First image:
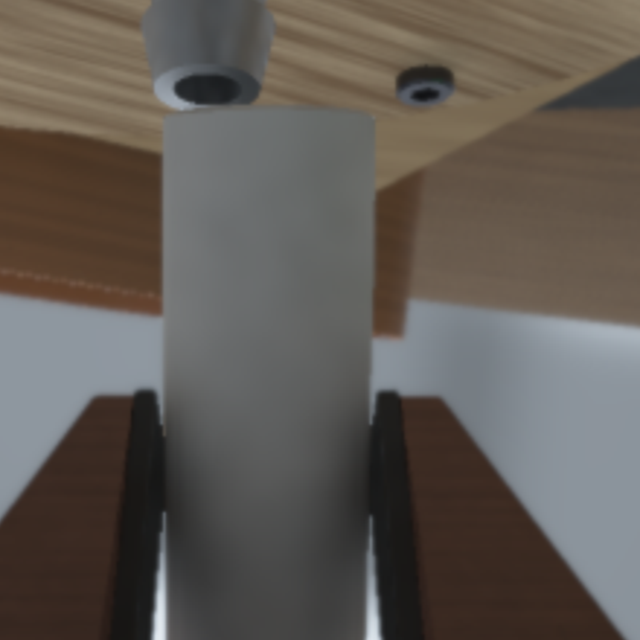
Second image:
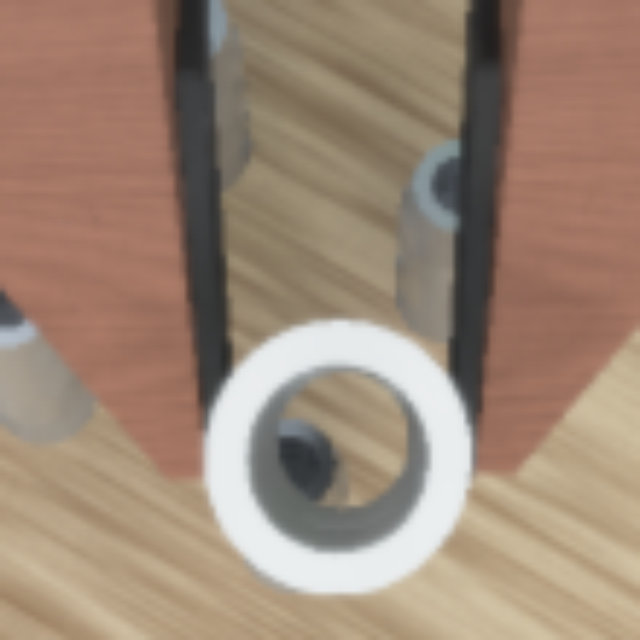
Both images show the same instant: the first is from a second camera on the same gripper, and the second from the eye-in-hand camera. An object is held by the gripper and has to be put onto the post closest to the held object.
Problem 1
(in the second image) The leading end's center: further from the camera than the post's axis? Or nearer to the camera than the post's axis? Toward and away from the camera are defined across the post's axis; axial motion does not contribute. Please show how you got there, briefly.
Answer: The second image: leading end at (343, 440), post at (288, 465)
The first image: leading end at (268, 115), post at (207, 89)
Let g be the gap along the axis, d the offset away from the second image's camera, and s the offset to the right in the second image
s ≈ 3.8 mm
In the second image it looks 1.2 mm out along the axis: 0.31 g + 0.95 d - 0.04 s = 1.2
In the first image it looks 1.4 mm out along the axis: 0.89 g - 0.45 d - 0.05 s = 1.4
Solving: g = 2.2 mm, d = 0.7 mm
So: Further
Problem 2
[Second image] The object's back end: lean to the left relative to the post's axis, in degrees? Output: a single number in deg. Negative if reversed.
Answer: 1
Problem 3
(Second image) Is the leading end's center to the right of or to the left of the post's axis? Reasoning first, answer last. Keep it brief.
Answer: Leading end at (343, 440), post at (288, 465)
Gap along the axis ≈ 2.2 mm
Pushed straight on, it lands at (343, 451)
Its miss has a component of 55.3 px to the right
Scale that way ≈ 14.71 px/mm
Offset = 55.3 / 14.71 = 3.8 mm
So: Right
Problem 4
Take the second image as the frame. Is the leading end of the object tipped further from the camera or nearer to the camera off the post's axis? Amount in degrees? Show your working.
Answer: Leading end at (343, 440)
30 mm back along its center line: (339, 453)
If it were straight, that would be at (342, 251)
The difference has a component of 188.9 px nearer to the camera
At about 18.55 px/mm, that's 188.9 / 18.55 = 10.2 mm
Its back end leans asin(10.2 / 30) = 20° that way, so its leading end points further from the camera
So: Further, 20°
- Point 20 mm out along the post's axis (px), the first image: (202, 415)
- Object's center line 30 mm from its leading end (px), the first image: (265, 604)
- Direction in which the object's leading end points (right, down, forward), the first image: [0.00, -1.00, -0.10]
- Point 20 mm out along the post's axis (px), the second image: (278, 355)
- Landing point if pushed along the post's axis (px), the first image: (268, 82)
